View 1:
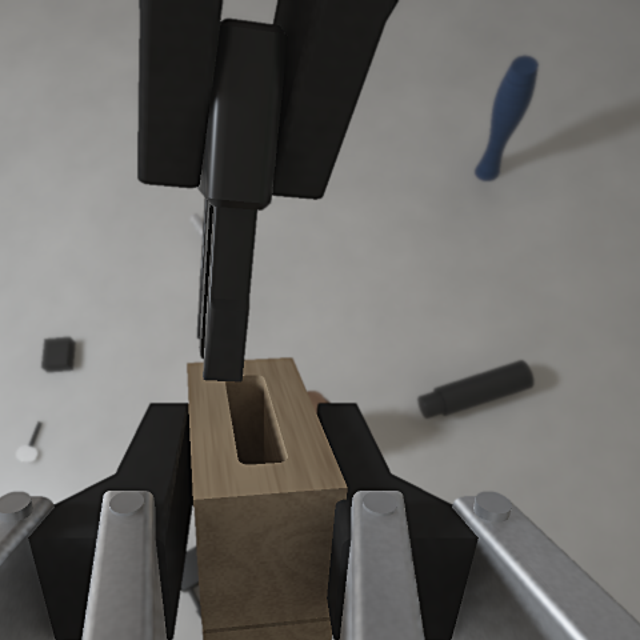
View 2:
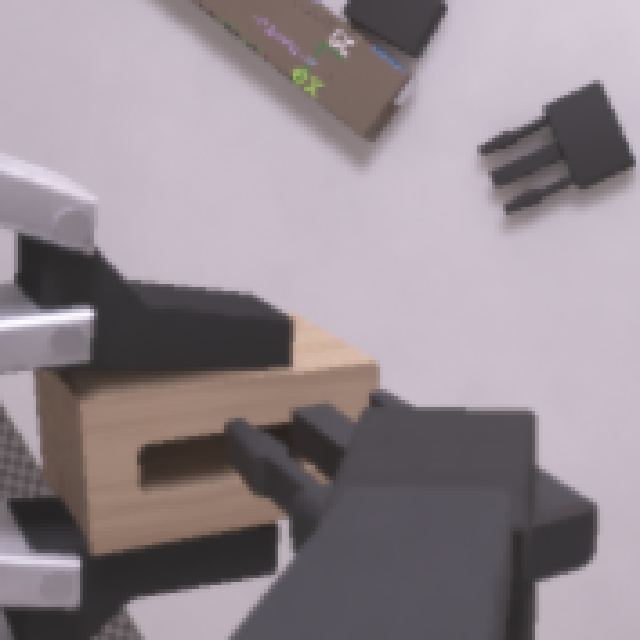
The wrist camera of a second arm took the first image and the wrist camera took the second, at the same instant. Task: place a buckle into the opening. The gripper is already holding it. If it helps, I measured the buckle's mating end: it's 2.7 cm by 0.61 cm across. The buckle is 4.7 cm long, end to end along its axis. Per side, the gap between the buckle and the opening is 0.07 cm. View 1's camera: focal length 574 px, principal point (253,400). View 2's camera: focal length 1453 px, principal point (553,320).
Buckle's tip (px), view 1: (217,356)
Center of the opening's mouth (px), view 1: (252,414)
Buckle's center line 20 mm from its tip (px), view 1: (225,237)
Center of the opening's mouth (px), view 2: (240,454)
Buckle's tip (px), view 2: (308,424)
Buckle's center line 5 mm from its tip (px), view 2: (324,437)
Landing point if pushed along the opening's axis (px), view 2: (290,410)
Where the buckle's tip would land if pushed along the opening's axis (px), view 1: (218,394)
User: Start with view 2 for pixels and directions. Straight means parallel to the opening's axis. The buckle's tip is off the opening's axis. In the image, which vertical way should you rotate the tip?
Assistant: Down
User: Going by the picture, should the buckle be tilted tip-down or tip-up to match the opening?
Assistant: tip-down
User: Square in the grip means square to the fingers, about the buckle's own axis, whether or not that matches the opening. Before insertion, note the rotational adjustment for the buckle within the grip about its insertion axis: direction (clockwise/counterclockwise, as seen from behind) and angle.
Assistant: Counterclockwise, 3°
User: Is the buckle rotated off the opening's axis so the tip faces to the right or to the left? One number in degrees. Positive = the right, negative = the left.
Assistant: -7
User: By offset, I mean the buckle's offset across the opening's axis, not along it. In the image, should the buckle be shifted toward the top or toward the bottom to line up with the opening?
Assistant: Toward the bottom
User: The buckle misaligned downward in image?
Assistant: No
